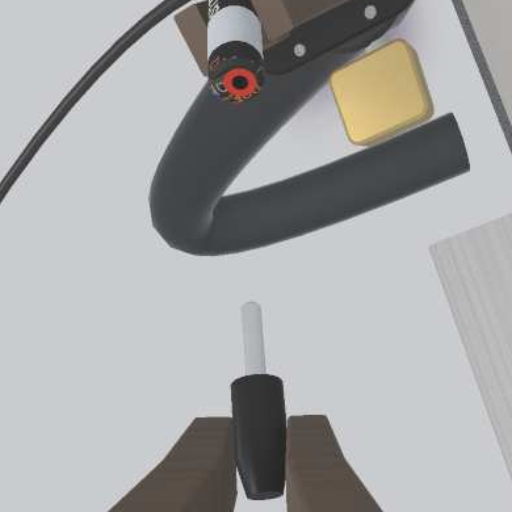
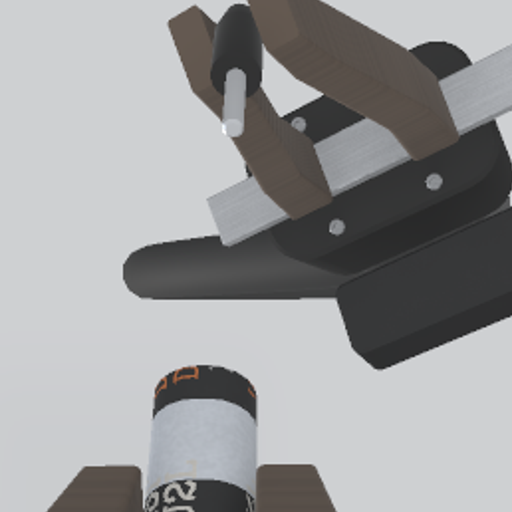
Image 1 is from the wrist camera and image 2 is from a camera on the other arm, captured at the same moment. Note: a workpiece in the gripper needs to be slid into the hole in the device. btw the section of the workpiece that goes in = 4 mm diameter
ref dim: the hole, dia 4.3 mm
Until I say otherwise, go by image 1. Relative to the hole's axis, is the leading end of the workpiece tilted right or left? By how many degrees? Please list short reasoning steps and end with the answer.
Leading end at (250, 305)
30 mm back along its center line: (261, 443)
If it were straight, that would be at (256, 443)
The difference has a component of 4.5 px right
At about 5.33 px/mm, that's 4.5 / 5.33 = 0.8 mm
Its tail end leans asin(0.8 / 30) = 2° that way, so its leading end points left
Answer: 2° left
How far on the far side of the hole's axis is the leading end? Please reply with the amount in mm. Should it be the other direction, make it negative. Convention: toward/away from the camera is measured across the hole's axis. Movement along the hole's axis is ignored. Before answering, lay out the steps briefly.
Image 1: leading end at (250, 305), hole at (240, 82)
Image 2: leading end at (232, 130), hole at (214, 391)
Let g be the gap along the axis, d the offset away from image 1's camera, and s the offset to the right in image 1
s ≈ 0.4 mm
In image 1 it looks 41.6 mm out along the axis: 0.65 g + 0.76 d = 41.6
In image 2 it looks 1.7 mm across the axis (right is positive): -0.6 d + 0.8 s = 1.7
Solving: g = 66.7 mm, d = -2.3 mm
Answer: -2.3
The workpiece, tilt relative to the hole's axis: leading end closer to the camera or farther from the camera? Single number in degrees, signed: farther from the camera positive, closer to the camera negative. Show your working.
If it were straight, the workpiece would be seen about 60° from end-on
It's seen about 60° from end-on
Its tail end leans 60 - 60 = 0°
Answer: 0
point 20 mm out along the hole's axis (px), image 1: (242, 142)
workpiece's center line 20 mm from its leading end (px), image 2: (236, 70)
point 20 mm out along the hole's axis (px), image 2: (217, 294)
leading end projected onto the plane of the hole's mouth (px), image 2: (225, 399)
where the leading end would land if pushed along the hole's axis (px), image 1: (241, 75)
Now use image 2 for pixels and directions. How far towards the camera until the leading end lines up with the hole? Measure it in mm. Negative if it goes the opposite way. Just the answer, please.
1.6
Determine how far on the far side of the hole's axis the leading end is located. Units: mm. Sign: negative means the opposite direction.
1.6
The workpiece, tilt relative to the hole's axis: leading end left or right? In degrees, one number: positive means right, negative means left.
-1
